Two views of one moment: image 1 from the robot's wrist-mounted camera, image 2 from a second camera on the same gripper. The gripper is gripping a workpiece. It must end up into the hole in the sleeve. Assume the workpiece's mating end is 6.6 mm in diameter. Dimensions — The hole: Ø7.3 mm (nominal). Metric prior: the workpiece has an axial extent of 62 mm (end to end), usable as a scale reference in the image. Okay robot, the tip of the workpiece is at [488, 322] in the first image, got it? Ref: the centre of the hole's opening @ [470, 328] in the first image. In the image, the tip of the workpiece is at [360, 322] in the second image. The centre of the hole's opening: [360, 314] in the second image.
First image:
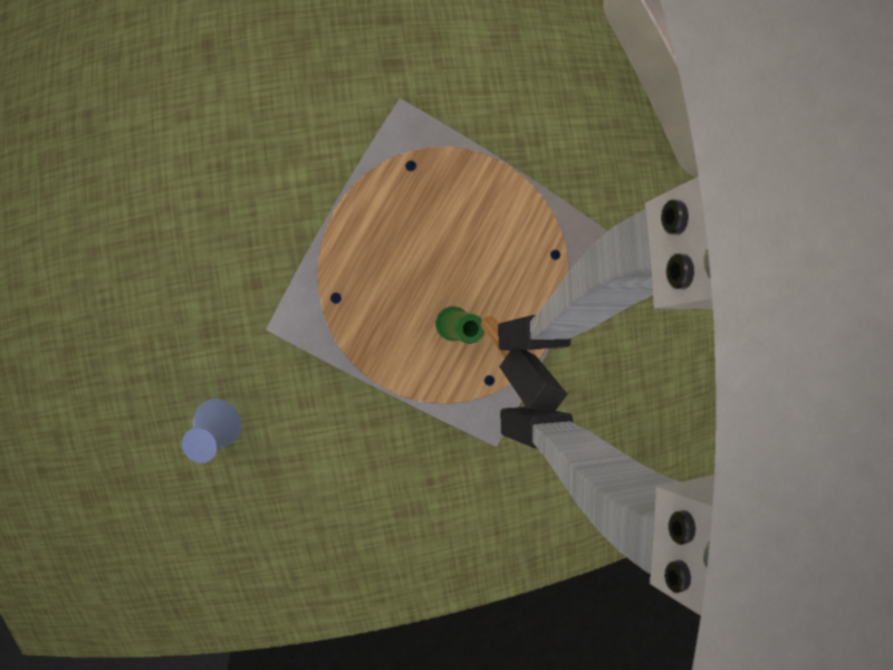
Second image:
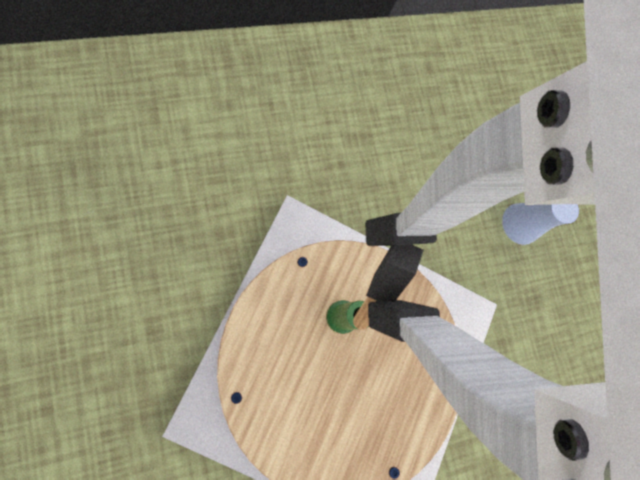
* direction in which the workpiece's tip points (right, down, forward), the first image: [-0.22, -0.41, 0.88]
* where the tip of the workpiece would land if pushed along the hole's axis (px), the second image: [352, 323]
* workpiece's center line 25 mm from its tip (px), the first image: [508, 349]
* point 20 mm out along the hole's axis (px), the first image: [484, 332]
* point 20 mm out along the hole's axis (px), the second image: [374, 313]

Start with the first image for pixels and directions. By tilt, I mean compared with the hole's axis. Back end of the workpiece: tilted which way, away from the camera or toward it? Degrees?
Away from the camera, 6°

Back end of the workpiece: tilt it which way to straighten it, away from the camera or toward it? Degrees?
Toward the camera, 6°
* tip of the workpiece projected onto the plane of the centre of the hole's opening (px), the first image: [479, 320]

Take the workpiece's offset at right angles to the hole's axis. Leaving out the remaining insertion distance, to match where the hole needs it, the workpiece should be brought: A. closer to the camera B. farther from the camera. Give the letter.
A

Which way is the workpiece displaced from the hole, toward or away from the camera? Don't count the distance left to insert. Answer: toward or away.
away
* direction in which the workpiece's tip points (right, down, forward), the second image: [-0.15, 0.51, 0.85]

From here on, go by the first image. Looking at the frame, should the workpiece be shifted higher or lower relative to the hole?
Lower
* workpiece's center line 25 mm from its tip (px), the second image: [375, 299]

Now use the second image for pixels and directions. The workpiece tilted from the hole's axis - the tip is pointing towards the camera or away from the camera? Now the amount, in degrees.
0 degrees
